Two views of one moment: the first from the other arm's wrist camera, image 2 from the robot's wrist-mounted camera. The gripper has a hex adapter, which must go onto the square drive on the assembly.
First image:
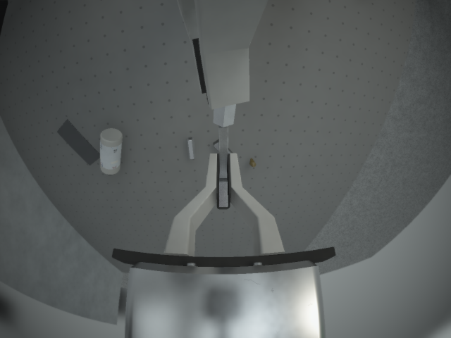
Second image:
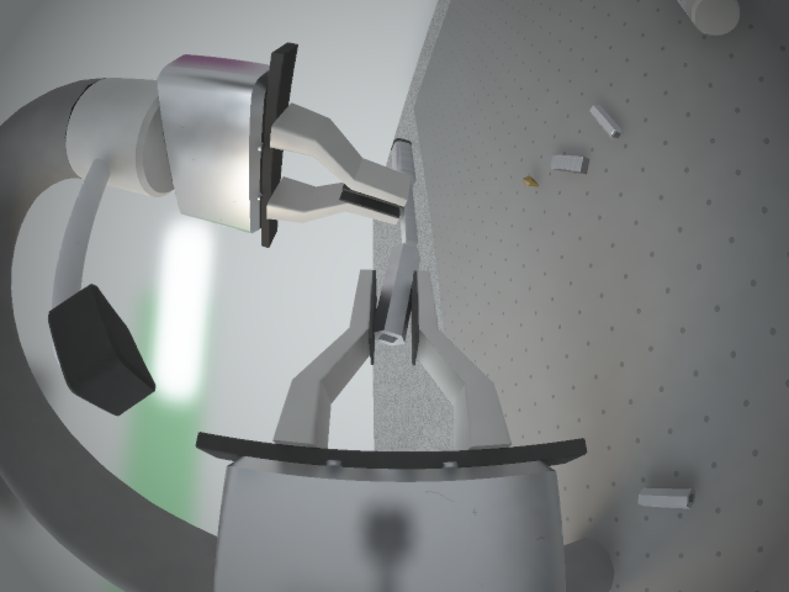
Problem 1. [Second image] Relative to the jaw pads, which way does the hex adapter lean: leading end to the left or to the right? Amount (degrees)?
10° right
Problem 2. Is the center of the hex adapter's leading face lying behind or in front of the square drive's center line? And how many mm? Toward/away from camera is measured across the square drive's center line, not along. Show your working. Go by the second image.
The second image: leading end at x=406, y=252, square drive at x=410, y=246
The first image: leading end at x=223, y=120, square drive at x=223, y=124
Let g be the gap along the axis, d the offset away from the second image's camera, and s the offset to the right in the second image
s ≈ -2.1 mm
In the second image it looks 2.6 mm out along the axis: 0.78 g + 0.63 d + 0.01 s = 2.6
In the first image it looks -0.1 mm across the axis (right is positive): 0.92 d - 0.39 s = -0.1
Solving: g = 4.2 mm, d = -1.0 mm
Answer: 1.0 mm in front
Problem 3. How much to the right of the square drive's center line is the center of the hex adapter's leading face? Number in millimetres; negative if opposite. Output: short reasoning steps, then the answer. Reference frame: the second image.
Leading end at x=406, y=252, square drive at x=410, y=246
Gap along the axis ≈ 4.1 mm
Pushed straight on, it lands at x=405, y=245
Its miss has a component of 4.4 px to the left
Scale that way ≈ 2.07 px/mm
Offset = 4.4 / 2.07 = 2.1 mm
Answer: -2.1
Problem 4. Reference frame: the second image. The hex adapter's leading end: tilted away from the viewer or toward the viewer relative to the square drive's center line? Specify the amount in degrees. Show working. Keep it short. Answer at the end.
Leading end at x=406, y=252
30 mm back along its center line: x=394, y=307
If it were straight, that would be at x=410, y=308
The difference has a component of 0.8 px toward the viewer
At about 1.12 px/mm, that's 0.8 / 1.12 = 0.7 mm
Its back end leans asin(0.7 / 30) = 1° that way, so its leading end points away from the viewer
Answer: 1° away
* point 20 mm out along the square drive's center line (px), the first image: x=223, y=95
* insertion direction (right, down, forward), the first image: [-0.01, 0.74, 0.67]
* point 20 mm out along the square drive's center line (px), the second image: x=413, y=281
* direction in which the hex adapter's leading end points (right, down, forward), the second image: [0.18, -0.84, 0.51]
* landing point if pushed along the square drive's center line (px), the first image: x=223, y=125
